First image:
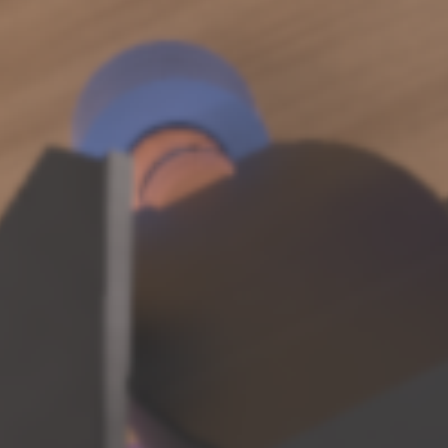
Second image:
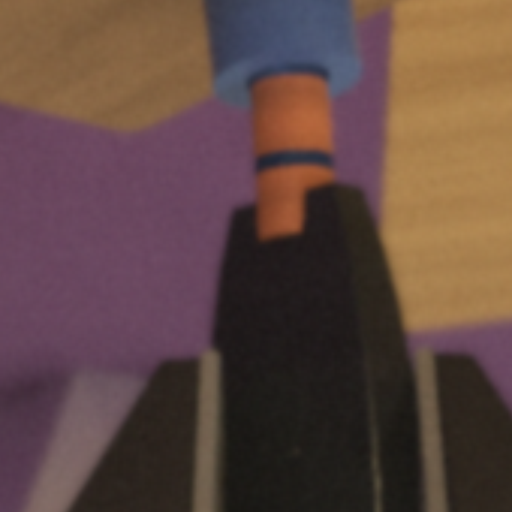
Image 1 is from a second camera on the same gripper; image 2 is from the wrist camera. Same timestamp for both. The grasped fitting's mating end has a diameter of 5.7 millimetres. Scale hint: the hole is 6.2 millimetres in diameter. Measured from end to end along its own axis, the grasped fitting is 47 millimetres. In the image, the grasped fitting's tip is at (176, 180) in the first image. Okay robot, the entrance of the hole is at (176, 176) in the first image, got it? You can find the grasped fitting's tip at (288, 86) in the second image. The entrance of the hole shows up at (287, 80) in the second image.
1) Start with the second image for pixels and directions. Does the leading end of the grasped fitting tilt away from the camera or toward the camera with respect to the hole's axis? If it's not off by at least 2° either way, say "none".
Toward
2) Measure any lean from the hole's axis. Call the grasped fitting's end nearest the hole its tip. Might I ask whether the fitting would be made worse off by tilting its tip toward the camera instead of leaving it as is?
Yes
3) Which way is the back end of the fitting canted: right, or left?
It's canted left.
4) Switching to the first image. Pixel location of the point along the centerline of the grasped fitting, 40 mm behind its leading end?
(342, 387)
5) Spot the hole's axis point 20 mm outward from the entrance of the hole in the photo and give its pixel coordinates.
(205, 295)
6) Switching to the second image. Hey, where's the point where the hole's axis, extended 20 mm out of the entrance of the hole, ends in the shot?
(323, 348)
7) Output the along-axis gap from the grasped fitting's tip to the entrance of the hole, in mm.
0 mm
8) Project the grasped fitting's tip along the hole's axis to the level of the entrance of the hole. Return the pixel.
(288, 80)
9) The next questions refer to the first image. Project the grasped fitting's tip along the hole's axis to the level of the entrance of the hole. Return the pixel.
(175, 177)
